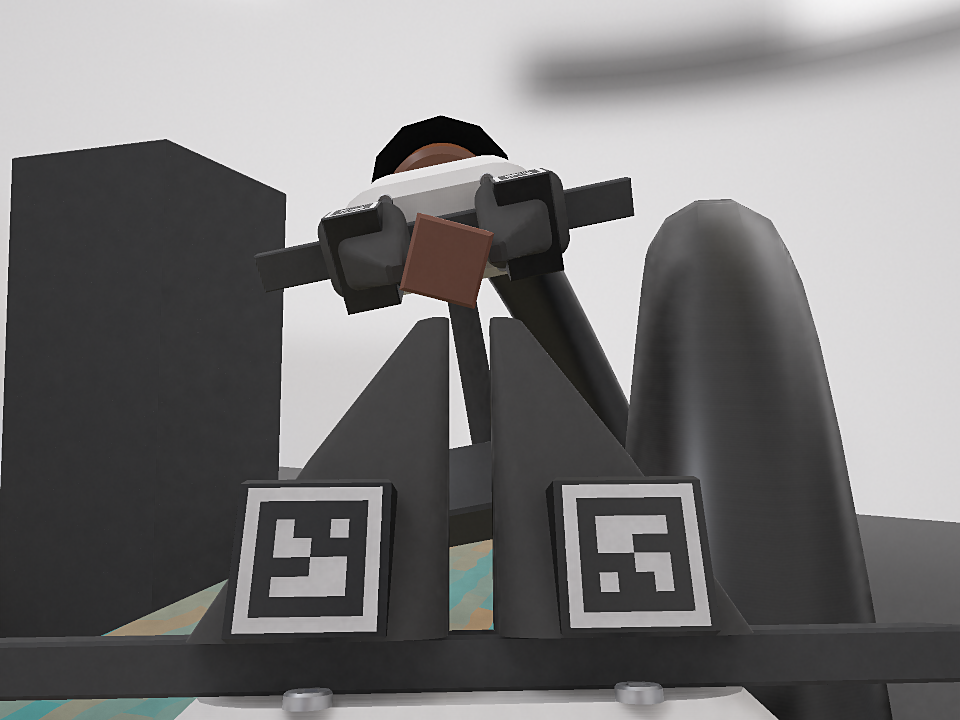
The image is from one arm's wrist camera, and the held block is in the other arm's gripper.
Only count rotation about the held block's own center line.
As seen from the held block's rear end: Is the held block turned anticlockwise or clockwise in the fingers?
anticlockwise
